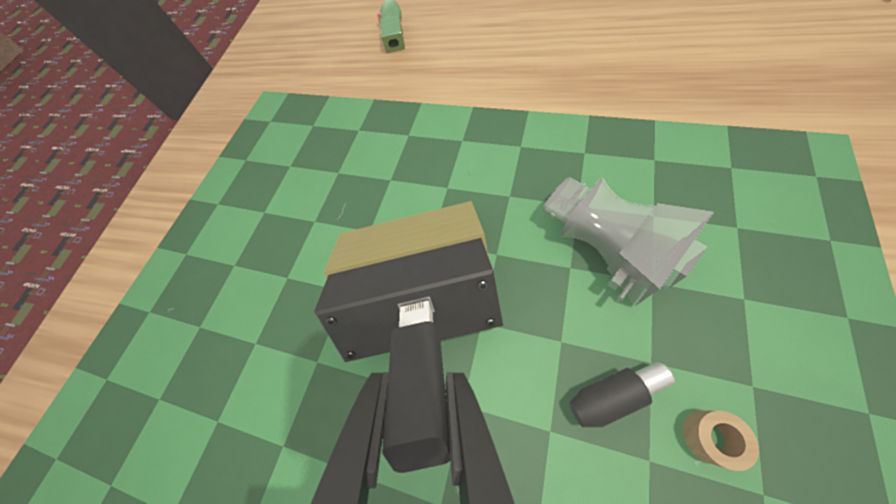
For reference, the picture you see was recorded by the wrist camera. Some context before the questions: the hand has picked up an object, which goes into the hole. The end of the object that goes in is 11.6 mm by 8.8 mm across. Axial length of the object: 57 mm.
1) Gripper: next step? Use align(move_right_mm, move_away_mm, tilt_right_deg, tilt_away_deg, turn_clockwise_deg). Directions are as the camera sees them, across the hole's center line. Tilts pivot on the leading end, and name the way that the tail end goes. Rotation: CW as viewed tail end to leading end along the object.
align(0.0, 0.1, 0, 0, 0)
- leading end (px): (416, 309)
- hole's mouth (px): (416, 307)
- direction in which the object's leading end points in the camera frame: [-0.09, -0.52, 0.85]
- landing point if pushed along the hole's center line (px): (416, 307)
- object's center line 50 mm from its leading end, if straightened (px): (417, 429)
